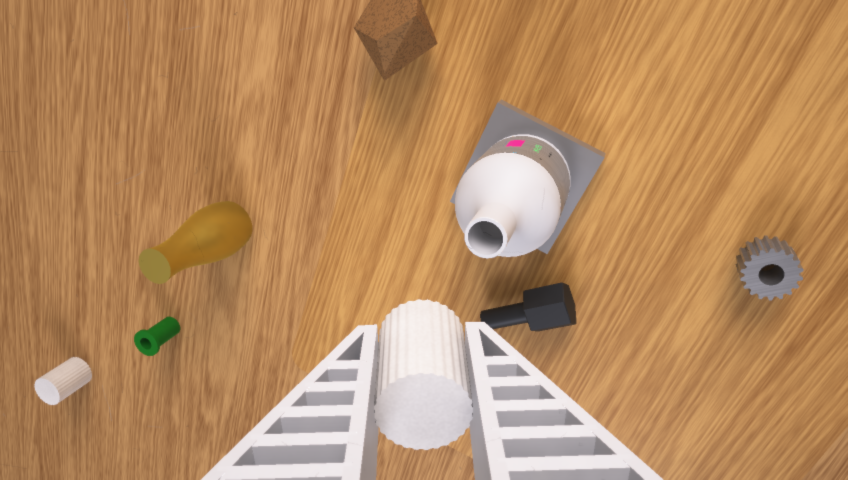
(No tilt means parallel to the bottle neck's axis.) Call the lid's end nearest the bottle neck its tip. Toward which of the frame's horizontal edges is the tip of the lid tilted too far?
Toward the top edge

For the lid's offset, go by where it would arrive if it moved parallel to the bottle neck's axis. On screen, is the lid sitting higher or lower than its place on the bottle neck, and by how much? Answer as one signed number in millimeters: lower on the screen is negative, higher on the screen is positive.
+1 mm

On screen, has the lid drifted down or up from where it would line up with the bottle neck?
Up

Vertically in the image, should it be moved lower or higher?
Lower

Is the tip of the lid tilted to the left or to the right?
The tip is tilted to the left.

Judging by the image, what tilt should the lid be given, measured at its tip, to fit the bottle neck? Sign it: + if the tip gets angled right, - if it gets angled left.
19°

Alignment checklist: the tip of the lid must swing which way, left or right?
right
